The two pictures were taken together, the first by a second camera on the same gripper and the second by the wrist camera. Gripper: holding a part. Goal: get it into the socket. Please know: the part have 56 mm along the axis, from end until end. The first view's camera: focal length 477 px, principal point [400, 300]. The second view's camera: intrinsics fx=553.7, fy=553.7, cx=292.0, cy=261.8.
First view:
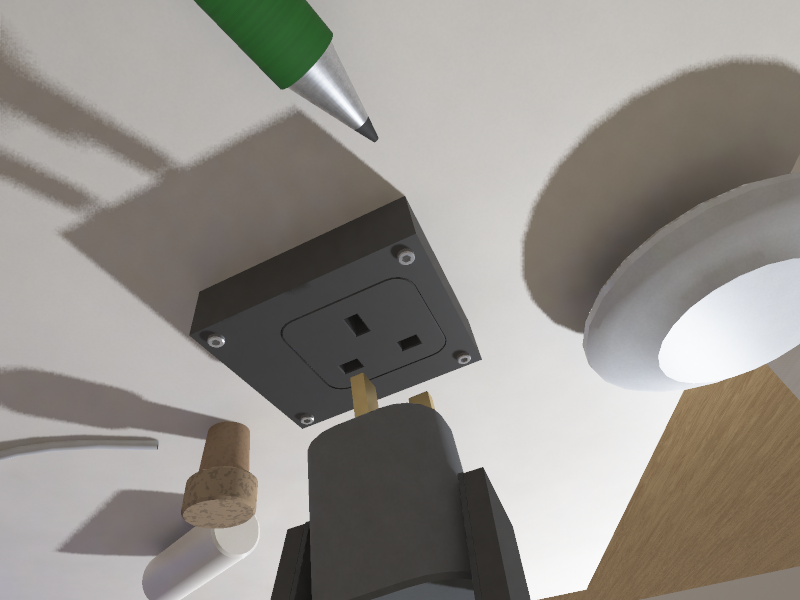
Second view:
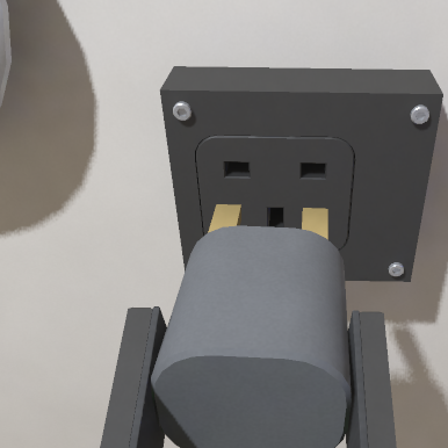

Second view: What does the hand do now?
It's lined up and straight, so guide it straight in.
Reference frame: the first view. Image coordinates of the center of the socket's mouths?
[367, 339]
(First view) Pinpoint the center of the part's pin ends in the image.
[374, 394]
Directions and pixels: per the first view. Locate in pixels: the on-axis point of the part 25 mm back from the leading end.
[386, 474]
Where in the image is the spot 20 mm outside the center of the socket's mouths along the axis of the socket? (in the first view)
[373, 388]
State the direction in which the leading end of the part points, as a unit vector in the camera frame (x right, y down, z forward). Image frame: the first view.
[-0.17, -0.67, 0.72]
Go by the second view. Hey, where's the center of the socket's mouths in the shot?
[275, 199]
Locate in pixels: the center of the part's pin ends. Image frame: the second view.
[272, 242]
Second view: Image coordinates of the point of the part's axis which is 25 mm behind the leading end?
[264, 304]
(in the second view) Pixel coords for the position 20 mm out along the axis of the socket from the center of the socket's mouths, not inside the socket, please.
[272, 237]
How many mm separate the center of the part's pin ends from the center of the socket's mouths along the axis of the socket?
22.1 mm
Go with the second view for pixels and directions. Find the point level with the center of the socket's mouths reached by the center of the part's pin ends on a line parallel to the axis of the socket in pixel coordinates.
[275, 199]
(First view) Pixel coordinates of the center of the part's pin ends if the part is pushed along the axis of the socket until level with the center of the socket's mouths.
[366, 338]
